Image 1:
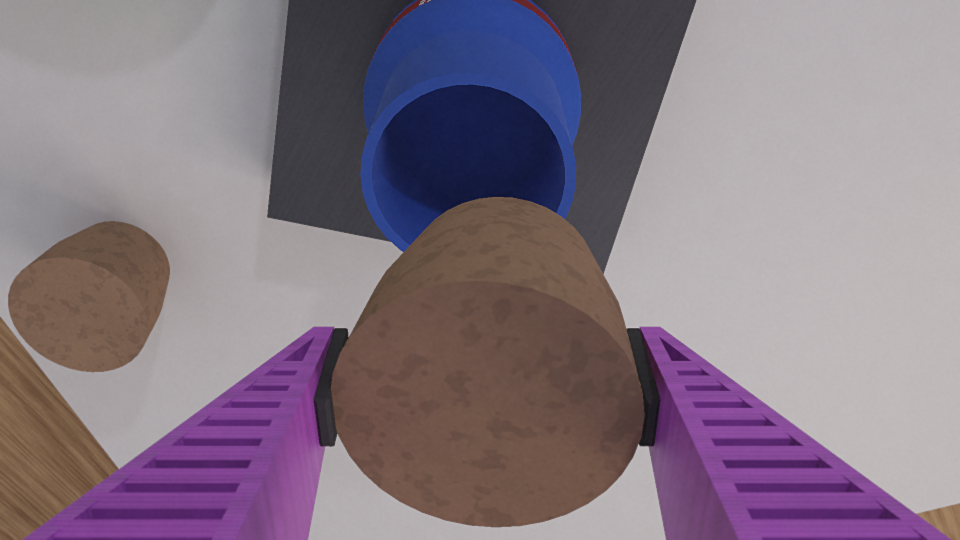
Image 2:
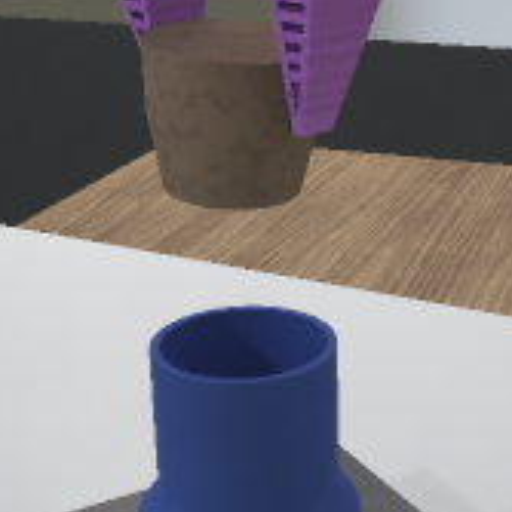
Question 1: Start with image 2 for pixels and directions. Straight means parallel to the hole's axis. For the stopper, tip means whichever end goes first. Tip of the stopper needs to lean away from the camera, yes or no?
No

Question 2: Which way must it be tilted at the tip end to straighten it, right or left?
right

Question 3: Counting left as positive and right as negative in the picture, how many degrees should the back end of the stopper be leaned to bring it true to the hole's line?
3°

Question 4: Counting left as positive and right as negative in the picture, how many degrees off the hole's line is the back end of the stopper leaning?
-3°

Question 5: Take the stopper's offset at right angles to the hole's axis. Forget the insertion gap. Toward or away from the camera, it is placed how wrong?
Too far away from the camera

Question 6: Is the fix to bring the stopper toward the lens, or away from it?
Toward the lens, 6 mm.

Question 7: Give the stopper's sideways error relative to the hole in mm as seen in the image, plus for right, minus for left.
-1 mm

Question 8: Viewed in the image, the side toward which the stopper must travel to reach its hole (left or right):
Right

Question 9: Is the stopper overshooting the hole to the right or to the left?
left
